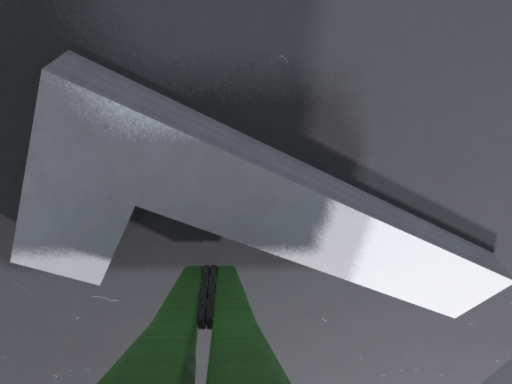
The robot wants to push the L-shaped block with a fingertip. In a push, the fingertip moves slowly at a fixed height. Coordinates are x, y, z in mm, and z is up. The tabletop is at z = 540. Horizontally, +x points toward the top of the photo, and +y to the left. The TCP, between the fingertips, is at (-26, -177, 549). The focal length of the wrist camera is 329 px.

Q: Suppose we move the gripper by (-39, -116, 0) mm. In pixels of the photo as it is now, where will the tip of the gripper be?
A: (489, 318)

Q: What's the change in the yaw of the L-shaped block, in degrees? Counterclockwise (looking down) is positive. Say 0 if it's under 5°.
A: 0

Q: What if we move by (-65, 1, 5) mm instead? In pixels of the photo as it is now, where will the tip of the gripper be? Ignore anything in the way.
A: (220, 367)

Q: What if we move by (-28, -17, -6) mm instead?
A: (259, 298)

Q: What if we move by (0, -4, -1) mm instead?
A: (222, 266)
